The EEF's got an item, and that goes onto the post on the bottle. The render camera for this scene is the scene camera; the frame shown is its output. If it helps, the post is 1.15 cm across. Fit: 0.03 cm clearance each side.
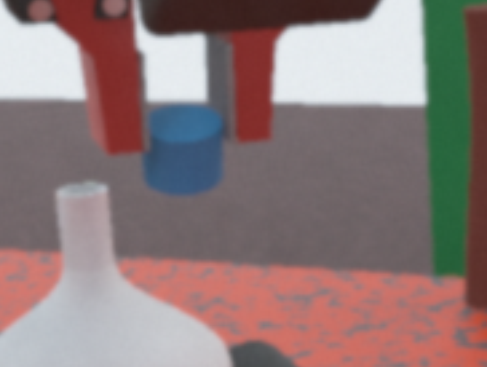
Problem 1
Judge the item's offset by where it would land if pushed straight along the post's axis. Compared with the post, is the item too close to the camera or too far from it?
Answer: Too close

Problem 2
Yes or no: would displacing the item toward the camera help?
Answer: No

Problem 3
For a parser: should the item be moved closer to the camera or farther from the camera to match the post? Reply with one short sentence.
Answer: It should be moved farther from the camera.

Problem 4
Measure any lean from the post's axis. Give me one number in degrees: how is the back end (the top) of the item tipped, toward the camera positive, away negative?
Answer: +17.2°

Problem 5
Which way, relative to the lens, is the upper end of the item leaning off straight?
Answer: Toward the lens

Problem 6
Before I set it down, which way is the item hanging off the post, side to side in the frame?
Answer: Right
